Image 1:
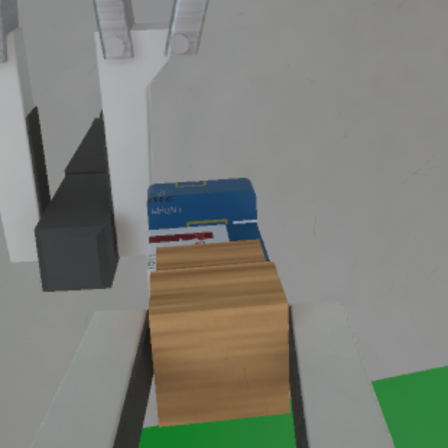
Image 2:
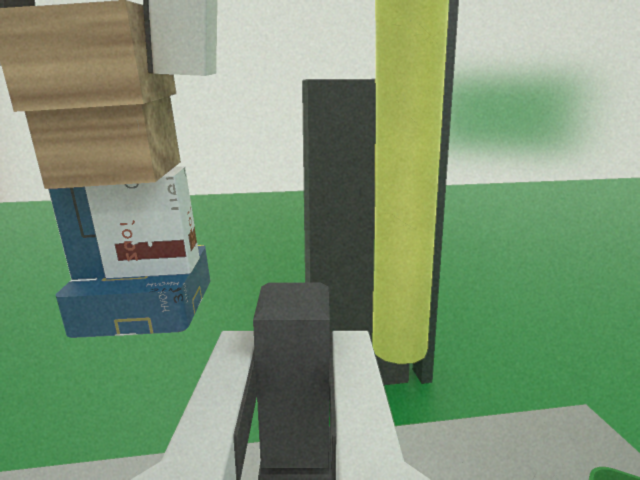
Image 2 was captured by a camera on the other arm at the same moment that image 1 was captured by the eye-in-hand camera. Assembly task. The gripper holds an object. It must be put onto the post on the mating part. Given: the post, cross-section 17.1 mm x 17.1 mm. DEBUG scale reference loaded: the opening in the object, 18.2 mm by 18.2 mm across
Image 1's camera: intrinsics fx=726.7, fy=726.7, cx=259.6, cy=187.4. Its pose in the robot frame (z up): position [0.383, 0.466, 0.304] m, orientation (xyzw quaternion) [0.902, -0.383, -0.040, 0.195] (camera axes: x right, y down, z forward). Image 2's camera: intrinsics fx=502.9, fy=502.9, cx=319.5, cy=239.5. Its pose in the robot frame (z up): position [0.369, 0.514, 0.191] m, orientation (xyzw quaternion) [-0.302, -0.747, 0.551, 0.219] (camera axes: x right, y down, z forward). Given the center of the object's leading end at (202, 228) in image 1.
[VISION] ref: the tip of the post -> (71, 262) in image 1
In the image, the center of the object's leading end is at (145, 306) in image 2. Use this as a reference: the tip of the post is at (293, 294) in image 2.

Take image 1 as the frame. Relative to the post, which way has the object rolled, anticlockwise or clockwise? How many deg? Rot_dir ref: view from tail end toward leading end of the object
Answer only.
0°
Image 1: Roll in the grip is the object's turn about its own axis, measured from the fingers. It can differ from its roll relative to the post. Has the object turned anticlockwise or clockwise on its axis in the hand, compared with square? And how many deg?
0°
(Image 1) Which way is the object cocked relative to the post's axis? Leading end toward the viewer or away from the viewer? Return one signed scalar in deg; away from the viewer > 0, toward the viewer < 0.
1
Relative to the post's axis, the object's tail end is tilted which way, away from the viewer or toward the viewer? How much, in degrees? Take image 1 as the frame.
toward, 1°
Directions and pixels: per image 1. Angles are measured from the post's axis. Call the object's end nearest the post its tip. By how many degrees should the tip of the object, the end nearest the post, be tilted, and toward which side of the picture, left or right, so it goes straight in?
3° to the right
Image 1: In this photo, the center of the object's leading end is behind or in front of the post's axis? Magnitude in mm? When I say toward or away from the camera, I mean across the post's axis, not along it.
in front, 16.4 mm
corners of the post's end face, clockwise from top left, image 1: (41, 239), (96, 236), (101, 285), (48, 288)
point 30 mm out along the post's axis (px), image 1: (46, 324)
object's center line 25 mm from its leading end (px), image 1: (208, 273)
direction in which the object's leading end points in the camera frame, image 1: [-0.13, -0.33, 0.94]
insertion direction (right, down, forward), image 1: [-0.07, -0.33, 0.94]
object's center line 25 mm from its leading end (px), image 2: (123, 197)
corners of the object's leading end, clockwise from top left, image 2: (111, 285), (212, 279), (186, 332), (63, 339)
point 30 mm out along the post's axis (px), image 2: (290, 169)
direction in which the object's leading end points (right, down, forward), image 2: [0.06, 0.94, 0.35]
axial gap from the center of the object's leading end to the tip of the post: 0.9 mm
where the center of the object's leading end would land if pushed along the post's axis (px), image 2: (145, 310)
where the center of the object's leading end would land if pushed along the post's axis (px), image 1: (202, 227)
